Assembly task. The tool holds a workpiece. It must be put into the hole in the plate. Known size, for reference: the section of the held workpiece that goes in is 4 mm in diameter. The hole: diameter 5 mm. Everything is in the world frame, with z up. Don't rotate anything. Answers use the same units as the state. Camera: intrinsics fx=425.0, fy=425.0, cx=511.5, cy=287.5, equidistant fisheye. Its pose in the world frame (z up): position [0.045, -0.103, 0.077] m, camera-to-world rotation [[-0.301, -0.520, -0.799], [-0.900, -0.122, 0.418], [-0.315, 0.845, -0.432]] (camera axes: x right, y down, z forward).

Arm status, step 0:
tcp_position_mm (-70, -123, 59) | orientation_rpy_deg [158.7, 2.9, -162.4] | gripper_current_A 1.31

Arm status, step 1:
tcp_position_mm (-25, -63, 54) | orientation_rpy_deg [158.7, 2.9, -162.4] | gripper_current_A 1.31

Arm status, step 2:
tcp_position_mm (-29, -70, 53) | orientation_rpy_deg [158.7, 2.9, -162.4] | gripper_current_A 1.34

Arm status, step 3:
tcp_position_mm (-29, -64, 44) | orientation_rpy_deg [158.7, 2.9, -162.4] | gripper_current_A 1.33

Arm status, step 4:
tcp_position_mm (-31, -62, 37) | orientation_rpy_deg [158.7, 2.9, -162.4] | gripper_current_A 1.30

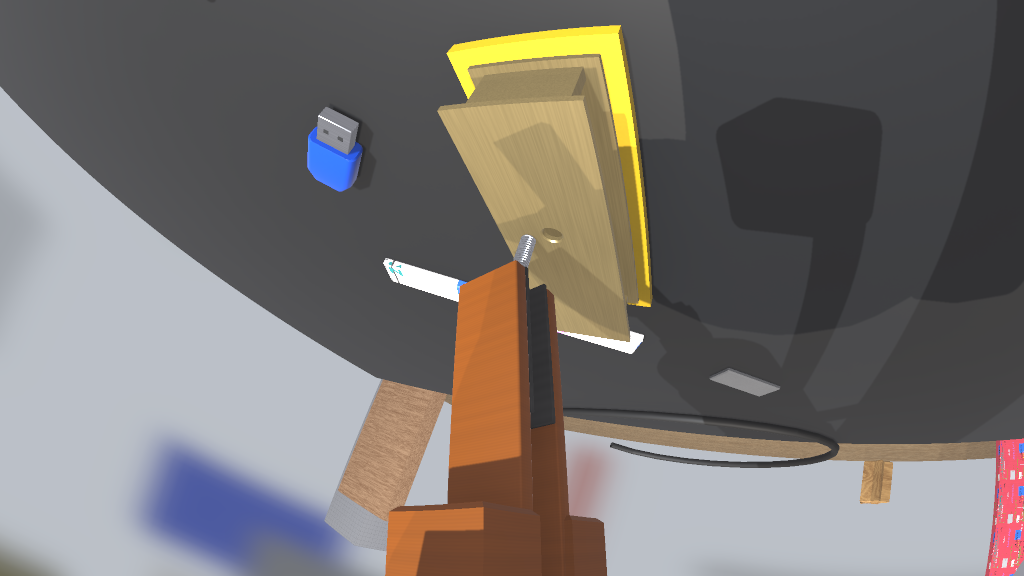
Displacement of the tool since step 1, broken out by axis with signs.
(-6, 1, -17)
